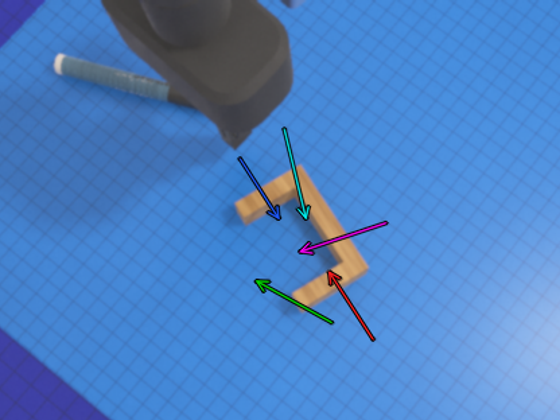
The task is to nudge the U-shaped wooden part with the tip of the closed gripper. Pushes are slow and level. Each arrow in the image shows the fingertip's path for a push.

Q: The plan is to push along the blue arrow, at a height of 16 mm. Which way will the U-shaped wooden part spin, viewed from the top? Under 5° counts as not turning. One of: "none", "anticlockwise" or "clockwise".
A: anticlockwise
